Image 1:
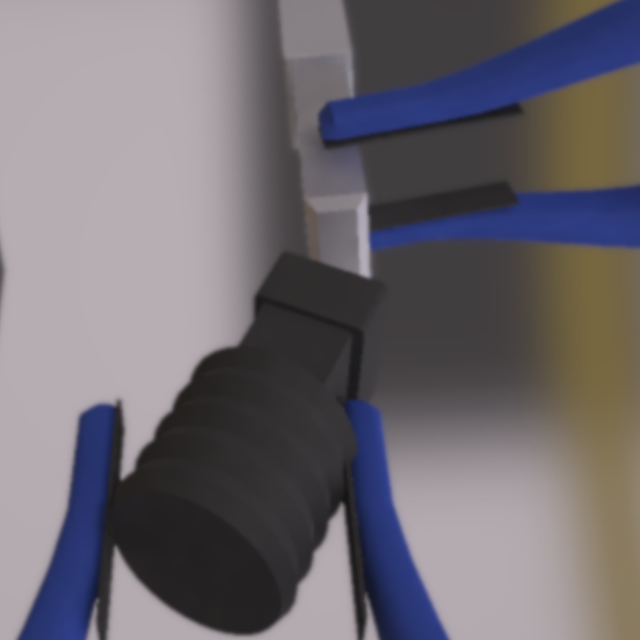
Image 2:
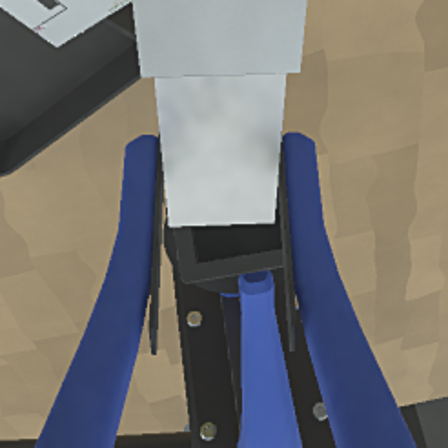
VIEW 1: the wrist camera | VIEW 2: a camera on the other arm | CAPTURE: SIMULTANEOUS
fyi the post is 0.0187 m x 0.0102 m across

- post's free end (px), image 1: [339, 247]
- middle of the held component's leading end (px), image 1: [330, 322]
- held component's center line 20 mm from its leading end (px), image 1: [279, 414]
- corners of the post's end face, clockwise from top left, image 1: [316, 212], [357, 209], [360, 279], [322, 282]
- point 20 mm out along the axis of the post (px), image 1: [349, 327]
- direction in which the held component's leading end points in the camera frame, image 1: [0.42, -0.64, 0.64]
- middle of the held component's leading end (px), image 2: [240, 227]
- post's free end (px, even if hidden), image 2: [220, 204]
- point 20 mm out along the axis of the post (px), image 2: [221, 253]
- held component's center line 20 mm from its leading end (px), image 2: [242, 228]
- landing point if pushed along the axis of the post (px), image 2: [241, 190]
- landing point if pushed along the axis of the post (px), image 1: [324, 266]
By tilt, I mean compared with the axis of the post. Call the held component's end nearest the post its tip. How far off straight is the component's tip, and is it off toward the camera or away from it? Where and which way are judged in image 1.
2°, toward the camera
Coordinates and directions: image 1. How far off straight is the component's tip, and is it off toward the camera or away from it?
2°, toward the camera
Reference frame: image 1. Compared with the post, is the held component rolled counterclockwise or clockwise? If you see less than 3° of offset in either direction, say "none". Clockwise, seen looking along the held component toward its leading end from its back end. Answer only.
clockwise
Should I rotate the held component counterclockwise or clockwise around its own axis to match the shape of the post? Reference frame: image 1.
counterclockwise
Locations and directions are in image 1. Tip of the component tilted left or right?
Right
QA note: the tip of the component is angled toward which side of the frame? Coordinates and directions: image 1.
Right
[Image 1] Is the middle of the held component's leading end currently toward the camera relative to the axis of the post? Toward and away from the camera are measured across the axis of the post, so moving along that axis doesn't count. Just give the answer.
no
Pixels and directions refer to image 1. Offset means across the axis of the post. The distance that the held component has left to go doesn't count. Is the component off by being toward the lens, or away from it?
Away from the lens, 3.7 mm.
